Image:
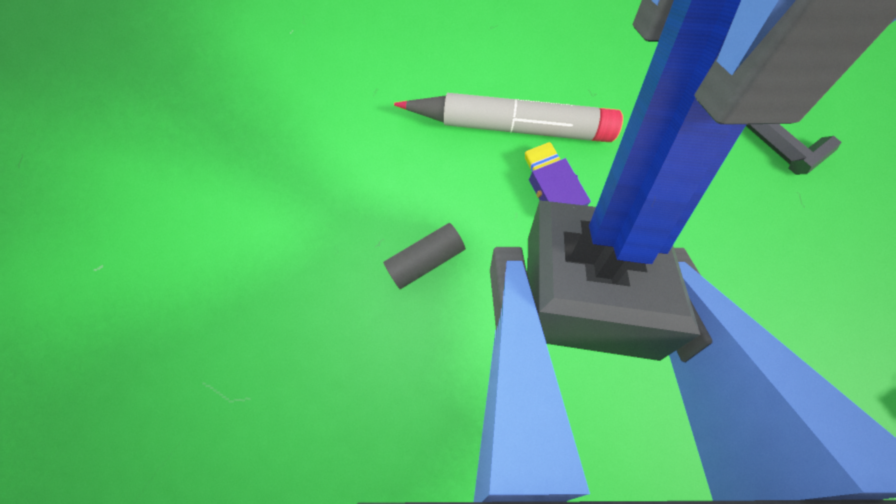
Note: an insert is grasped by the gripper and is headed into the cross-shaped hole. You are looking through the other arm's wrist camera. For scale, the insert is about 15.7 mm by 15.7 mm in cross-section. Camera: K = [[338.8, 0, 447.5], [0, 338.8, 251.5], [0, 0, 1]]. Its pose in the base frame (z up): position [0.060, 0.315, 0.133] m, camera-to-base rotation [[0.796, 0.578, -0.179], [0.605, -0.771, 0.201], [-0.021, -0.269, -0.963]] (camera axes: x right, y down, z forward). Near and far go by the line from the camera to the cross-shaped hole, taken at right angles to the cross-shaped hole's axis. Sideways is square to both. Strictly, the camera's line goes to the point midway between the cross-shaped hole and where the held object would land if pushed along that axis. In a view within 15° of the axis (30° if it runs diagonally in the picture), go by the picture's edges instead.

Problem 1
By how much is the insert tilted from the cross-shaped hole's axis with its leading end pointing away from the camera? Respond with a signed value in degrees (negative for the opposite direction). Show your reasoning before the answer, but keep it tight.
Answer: If it were straight, the insert would be seen about 46° from end-on
It's seen about 57° from end-on
Its rear end leans 57 - 46 = 11° away from the camera, so its leading end points towards the camera
So: -11
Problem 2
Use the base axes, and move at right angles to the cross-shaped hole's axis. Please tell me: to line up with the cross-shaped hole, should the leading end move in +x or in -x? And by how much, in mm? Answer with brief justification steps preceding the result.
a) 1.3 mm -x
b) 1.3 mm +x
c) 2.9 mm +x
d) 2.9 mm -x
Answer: Move right ≈ -2.7 mm, along [0.98, 0.00, 0.21]
Move away from the camera ≈ -3.6 mm, along [0.06, 0.95, -0.29]
x: -2.7 × 0.98 + -3.6 × 0.06 = -2.9 mm
So: d
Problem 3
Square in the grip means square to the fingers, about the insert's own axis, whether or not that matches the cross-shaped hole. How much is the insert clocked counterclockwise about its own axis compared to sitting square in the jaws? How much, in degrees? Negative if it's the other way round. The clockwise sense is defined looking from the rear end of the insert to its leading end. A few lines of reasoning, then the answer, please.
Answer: Across its leading end, its midline runs from (592, 236) to (659, 245)
Square in the fingers, that would run from (594, 240) to (656, 241)
So it's rolled about 12° clockwise
So: -12
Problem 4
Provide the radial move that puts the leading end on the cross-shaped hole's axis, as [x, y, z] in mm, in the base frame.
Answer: [-2.9, -3.5, 0.5]
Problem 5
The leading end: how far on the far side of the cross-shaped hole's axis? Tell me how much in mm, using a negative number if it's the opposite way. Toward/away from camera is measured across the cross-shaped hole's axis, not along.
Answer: 3.6
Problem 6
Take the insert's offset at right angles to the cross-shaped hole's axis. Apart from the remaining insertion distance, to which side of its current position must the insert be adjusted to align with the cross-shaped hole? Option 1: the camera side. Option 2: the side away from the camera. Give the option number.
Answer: 1
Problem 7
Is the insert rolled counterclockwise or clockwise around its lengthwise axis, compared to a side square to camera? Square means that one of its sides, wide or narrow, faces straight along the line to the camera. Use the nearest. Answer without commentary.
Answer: Counterclockwise
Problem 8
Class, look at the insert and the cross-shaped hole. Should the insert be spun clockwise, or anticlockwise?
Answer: anticlockwise
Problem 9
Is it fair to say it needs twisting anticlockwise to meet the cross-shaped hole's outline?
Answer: Yes
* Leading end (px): (625, 241)
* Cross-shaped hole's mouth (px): (603, 251)
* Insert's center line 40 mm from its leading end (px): (725, 34)
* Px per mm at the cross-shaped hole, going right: 4.6
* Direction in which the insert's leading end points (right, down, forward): [-0.03, 0.76, 0.65]
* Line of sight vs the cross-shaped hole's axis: 43°
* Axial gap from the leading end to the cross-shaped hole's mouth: 2.4 mm
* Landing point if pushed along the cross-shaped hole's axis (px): (621, 247)
